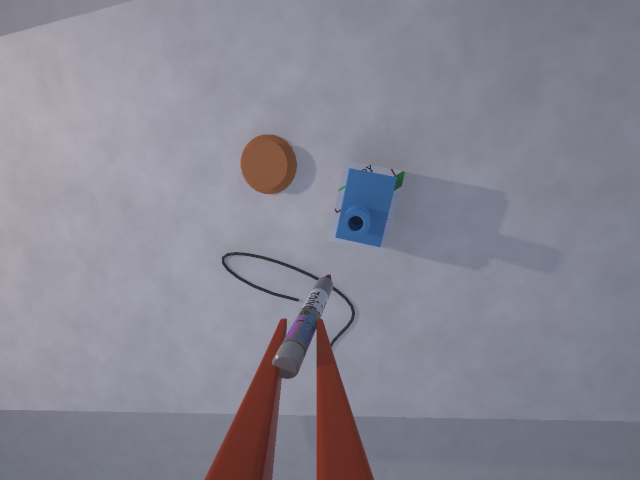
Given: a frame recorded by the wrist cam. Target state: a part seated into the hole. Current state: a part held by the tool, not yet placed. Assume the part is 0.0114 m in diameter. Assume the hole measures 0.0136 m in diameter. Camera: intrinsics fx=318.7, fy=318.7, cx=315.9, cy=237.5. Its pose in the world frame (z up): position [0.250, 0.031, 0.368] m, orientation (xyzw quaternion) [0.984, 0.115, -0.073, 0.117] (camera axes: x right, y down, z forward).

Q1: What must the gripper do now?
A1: Move the part 14.4 mm right and 26.1 mm toward the top of the picture. Then push it straight in.

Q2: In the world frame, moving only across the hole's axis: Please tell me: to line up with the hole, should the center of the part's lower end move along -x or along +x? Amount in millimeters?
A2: +x, 8.6 mm

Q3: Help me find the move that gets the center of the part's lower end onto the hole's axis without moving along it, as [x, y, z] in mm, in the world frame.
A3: [8.6, 28.5, 0.0]

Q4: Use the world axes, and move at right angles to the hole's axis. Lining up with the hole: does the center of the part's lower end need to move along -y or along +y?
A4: +y

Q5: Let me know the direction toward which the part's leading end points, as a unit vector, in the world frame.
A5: [0.03, 0.02, -1.00]
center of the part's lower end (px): [329, 274]
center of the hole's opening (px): [355, 223]
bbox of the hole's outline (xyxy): [348, 216, 363, 231]
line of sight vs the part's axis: 21.6°
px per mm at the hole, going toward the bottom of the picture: 1.1
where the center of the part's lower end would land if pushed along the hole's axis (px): [339, 251]
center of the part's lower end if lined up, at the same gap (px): [350, 239]
